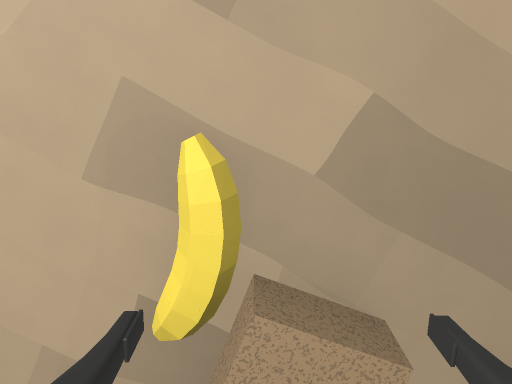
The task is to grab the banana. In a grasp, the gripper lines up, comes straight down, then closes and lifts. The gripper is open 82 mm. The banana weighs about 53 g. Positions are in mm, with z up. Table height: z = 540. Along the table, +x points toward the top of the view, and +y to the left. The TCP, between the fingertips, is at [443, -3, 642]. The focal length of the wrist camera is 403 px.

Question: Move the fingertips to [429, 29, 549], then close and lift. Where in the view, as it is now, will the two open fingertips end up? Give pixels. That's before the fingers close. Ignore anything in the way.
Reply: [132, 249] and [289, 251]

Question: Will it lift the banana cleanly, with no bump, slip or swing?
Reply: Yes
